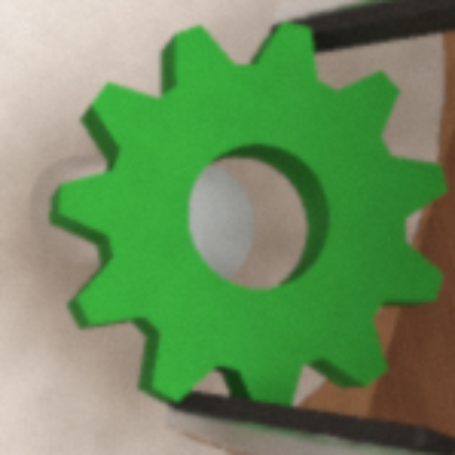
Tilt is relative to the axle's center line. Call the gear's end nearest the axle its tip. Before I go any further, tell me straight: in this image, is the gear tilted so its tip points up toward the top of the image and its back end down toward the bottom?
No

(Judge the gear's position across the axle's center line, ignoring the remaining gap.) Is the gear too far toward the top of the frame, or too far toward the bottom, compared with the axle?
Too far toward the top

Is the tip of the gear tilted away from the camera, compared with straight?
Yes

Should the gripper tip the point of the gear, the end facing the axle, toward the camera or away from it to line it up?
Toward the camera
